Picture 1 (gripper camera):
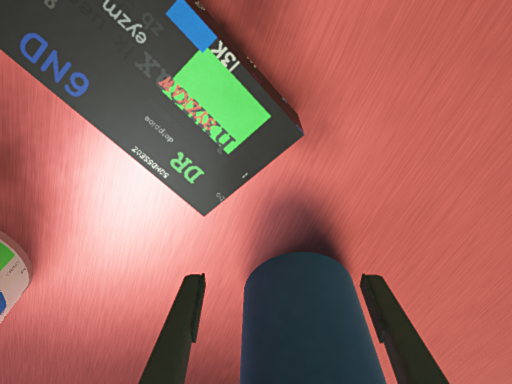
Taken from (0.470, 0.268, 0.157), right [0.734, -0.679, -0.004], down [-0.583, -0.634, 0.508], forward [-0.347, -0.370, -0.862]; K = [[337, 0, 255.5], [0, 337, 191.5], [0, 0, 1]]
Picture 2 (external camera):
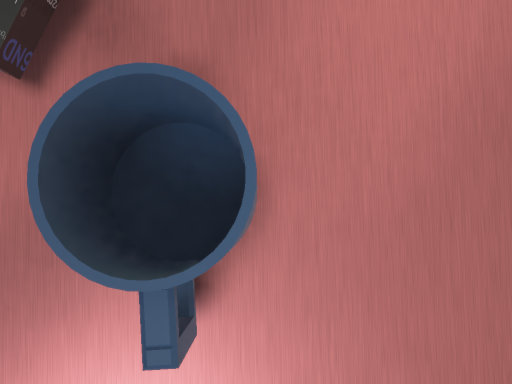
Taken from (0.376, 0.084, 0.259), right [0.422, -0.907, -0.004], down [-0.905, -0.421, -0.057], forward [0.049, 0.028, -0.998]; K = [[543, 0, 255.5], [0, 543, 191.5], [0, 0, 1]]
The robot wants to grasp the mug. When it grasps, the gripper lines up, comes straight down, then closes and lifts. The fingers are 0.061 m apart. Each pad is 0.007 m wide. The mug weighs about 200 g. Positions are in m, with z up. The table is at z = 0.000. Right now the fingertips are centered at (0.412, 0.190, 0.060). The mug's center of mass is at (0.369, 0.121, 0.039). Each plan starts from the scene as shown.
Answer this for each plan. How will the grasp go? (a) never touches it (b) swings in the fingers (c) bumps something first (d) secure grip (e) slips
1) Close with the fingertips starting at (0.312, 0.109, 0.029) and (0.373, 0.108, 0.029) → b
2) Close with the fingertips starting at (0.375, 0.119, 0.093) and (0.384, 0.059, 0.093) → a
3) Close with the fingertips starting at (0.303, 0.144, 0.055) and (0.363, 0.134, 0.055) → d
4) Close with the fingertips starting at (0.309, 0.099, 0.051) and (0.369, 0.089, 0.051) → c
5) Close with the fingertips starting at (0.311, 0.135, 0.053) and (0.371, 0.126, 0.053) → d
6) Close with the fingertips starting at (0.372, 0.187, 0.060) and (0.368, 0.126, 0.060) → d
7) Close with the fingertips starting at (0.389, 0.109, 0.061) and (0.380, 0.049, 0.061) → d
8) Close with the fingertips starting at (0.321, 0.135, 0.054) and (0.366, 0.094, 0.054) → c
